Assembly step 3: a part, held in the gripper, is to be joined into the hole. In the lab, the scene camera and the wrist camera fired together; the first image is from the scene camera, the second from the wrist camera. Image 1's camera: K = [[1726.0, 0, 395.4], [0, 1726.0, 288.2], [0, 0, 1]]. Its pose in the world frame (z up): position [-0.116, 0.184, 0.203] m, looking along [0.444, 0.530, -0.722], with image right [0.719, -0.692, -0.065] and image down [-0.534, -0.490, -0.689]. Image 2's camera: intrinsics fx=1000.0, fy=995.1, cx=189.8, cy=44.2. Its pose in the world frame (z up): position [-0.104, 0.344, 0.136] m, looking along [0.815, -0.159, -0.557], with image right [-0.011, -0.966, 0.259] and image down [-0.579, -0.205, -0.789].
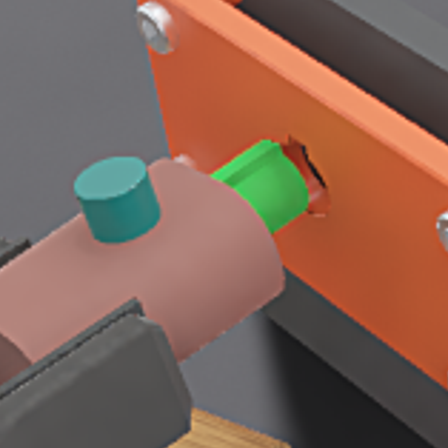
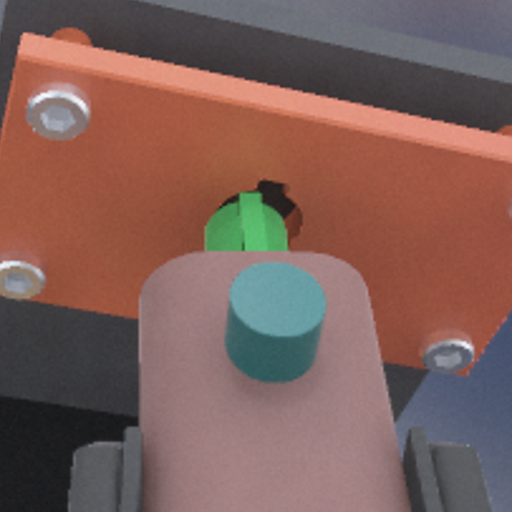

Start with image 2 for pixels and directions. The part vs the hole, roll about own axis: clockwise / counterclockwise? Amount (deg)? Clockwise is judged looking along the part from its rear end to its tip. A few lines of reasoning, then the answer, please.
Across its tip, its midline runs from [207, 228] to [282, 229]
Matched to the hole, that would run from [208, 222] to [280, 234]
So it's rolled about 12° counterclockwise
Answer: 12° counterclockwise
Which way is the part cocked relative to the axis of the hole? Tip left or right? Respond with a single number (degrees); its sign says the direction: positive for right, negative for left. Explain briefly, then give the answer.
Tip at [244, 228]
30 mm back along its center line: [270, 468]
If it were straight, that would be at [259, 468]
The difference has a component of 10.6 px right
At about 11.06 px/mm, that's 10.6 / 11.06 = 1.0 mm
Its rear end leans asin(1.0 / 30) = 2° that way, so its tip points left
Answer: -2
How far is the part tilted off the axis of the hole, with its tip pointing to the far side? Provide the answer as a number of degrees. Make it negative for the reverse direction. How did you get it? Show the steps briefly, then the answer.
Tip at [244, 228]
30 mm back along its center line: [270, 468]
If it were straight, that would be at [259, 468]
The difference has a component of 0.7 px to the far side
At about 6.27 px/mm, that's 0.7 / 6.27 = 0.1 mm
Its rear end leans asin(0.1 / 30) = 0° that way
Answer: 0
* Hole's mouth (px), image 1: [302, 180]
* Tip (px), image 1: [285, 180]
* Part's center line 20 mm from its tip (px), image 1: [162, 265]
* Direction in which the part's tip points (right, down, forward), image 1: [0.71, -0.54, 0.46]
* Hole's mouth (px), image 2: [257, 222]
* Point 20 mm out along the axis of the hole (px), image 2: [268, 366]
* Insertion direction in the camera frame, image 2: [0.00, -0.58, 0.82]
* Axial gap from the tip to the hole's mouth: 1.4 mm
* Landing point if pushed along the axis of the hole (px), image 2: [244, 220]
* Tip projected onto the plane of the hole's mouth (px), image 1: [293, 174]
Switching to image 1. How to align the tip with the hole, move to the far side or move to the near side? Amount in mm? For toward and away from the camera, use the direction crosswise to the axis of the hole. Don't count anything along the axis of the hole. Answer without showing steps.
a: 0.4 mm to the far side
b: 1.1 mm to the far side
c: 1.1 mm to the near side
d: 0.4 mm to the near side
c
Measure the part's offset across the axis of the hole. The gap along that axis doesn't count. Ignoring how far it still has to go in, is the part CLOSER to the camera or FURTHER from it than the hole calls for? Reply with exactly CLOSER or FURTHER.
FURTHER
